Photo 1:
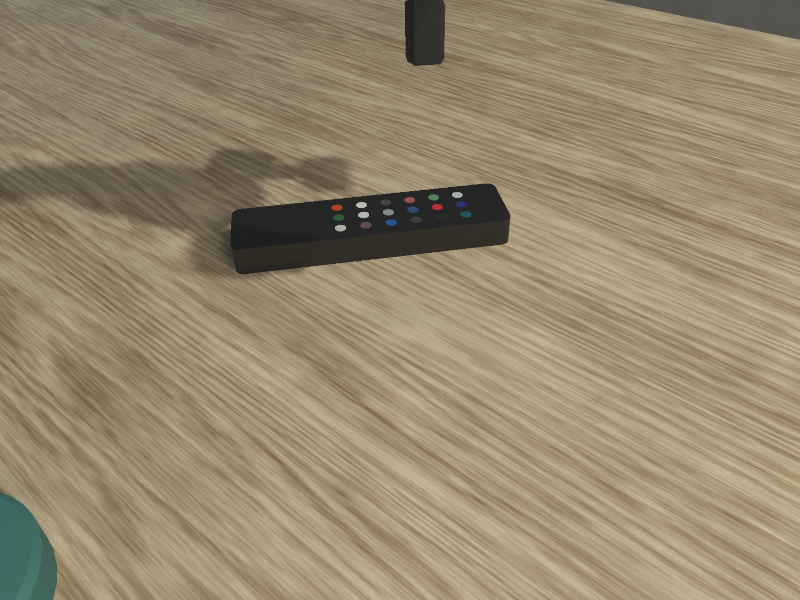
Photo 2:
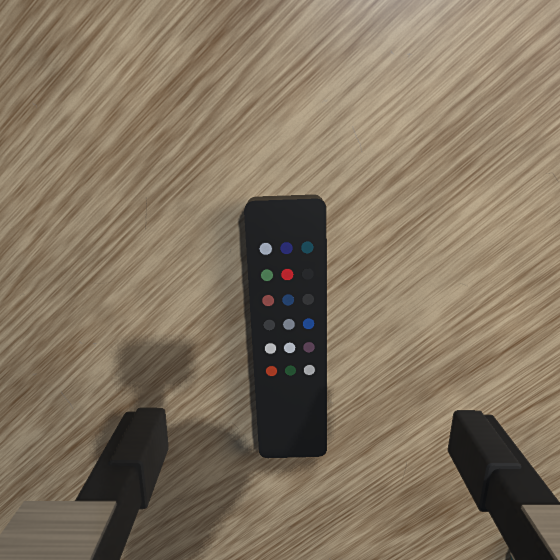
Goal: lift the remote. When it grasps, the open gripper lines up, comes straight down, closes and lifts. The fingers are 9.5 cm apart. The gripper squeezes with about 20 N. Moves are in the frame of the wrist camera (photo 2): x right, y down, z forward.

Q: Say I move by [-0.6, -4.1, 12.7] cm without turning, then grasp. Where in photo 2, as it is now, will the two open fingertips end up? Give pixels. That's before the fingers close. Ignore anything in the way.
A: [210, 295] and [360, 296]

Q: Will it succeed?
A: Yes.

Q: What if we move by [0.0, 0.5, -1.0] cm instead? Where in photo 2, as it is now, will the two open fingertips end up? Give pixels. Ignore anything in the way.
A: [159, 455] and [462, 457]

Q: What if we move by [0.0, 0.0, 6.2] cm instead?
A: [201, 383] and [398, 385]
